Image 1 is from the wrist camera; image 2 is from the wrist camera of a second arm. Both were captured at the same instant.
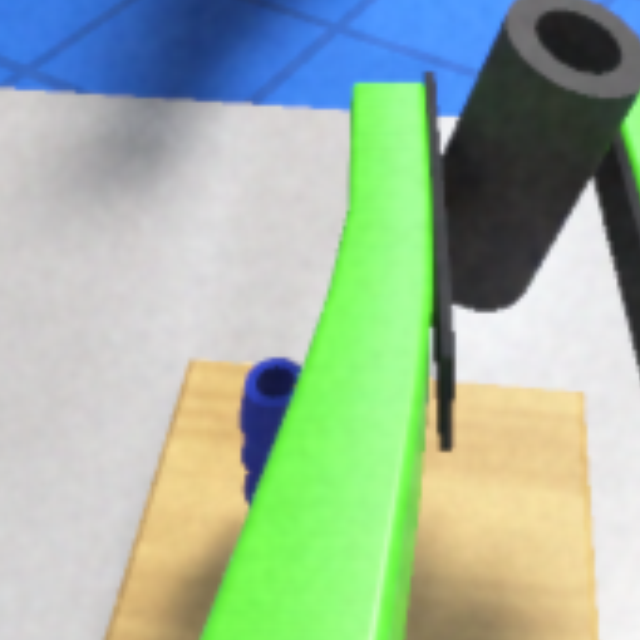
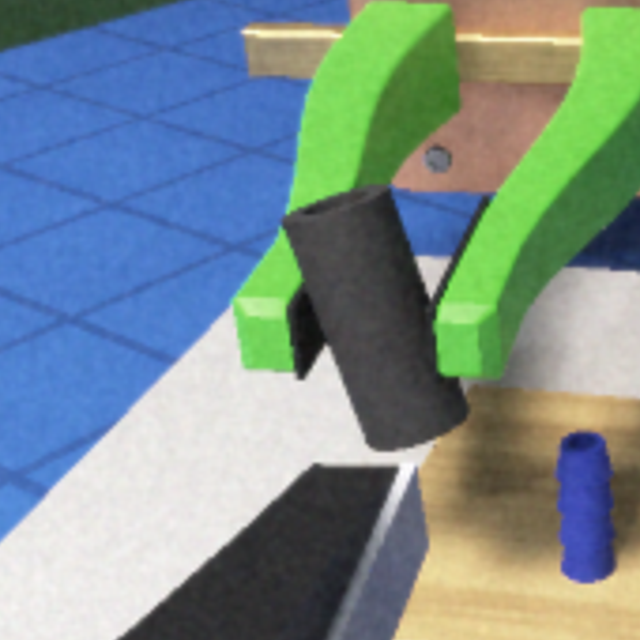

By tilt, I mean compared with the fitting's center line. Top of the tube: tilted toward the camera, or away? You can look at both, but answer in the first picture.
Toward
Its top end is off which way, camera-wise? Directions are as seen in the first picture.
Toward the camera.
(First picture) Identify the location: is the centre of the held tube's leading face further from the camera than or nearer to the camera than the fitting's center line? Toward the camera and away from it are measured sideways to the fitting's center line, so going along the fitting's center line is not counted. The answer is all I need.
further
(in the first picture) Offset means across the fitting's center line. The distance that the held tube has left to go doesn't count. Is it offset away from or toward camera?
Away
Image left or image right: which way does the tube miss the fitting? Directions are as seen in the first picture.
Image right
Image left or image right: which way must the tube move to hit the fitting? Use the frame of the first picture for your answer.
Image left
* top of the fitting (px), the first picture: (275, 381)
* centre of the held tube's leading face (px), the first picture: (468, 256)
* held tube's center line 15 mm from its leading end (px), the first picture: (521, 151)
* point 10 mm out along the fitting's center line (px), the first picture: (271, 301)
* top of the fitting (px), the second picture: (582, 442)
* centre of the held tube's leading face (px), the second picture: (419, 428)
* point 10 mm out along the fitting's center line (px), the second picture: (579, 373)
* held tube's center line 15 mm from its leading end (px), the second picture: (376, 313)
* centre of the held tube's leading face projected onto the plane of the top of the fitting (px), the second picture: (424, 476)
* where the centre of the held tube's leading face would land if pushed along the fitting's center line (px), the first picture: (465, 308)
